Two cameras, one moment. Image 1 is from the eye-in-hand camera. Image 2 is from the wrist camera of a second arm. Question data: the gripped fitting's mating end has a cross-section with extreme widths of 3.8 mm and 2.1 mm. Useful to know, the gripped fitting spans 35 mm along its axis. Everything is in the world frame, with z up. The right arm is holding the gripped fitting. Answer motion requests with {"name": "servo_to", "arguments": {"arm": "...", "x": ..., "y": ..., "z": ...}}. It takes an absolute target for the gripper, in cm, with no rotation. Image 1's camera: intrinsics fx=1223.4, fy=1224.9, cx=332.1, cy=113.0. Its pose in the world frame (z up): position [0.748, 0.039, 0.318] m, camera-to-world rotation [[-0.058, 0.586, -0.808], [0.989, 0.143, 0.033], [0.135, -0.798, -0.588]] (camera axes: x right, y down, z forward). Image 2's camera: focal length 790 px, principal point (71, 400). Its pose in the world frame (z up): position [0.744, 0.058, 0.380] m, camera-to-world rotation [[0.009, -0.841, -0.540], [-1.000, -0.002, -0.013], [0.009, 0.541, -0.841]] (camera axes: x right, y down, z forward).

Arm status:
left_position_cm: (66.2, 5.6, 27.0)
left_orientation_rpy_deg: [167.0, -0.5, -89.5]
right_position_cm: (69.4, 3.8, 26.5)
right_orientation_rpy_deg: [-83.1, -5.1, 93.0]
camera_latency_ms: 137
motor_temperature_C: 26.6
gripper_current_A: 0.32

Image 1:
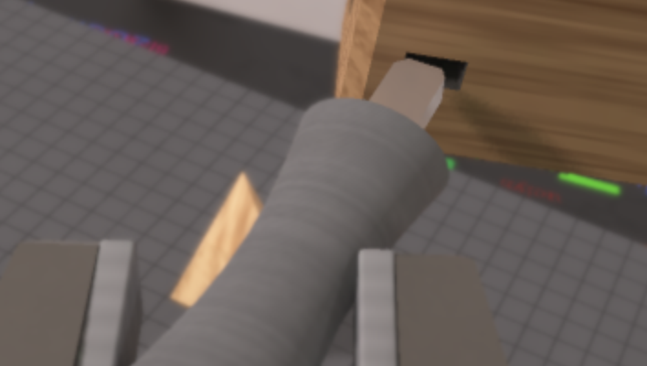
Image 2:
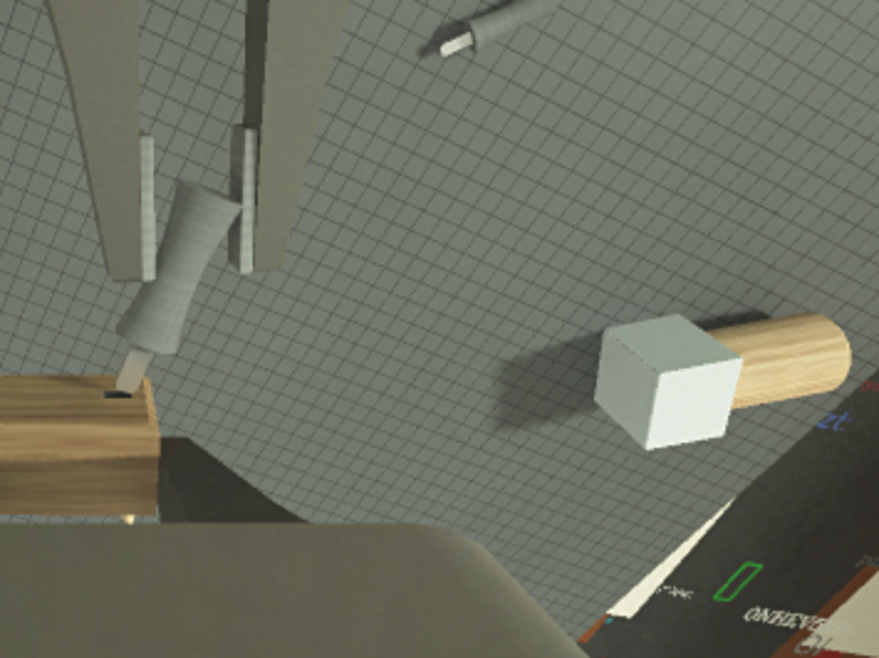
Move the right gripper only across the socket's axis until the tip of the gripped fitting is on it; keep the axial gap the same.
{"name": "servo_to", "arguments": {"arm": "right", "x": 69.4, "y": 3.9, "z": 26.4}}

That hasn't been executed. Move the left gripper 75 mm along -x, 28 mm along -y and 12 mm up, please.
{"name": "servo_to", "arguments": {"arm": "left", "x": 58.7, "y": 2.8, "z": 28.2}}
